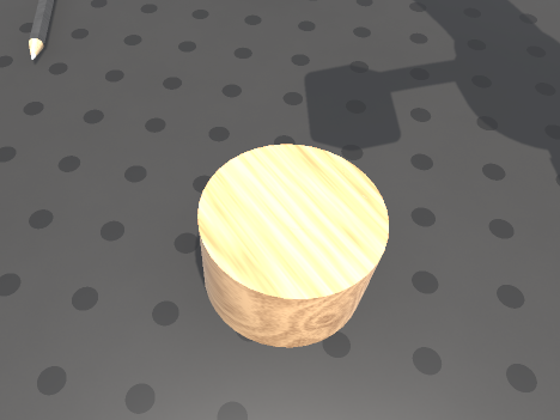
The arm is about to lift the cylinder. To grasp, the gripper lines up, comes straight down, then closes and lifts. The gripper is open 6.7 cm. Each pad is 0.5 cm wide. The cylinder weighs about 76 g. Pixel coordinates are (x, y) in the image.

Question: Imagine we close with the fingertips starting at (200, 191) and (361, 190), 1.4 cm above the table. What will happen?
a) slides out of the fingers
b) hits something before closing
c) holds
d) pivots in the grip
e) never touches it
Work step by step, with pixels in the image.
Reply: Way in: clear.
The fingers overlap it by 2.6 cm from their tips.
They meet a corner or a slope.
That's too steep for friction to hold.
Answer: a
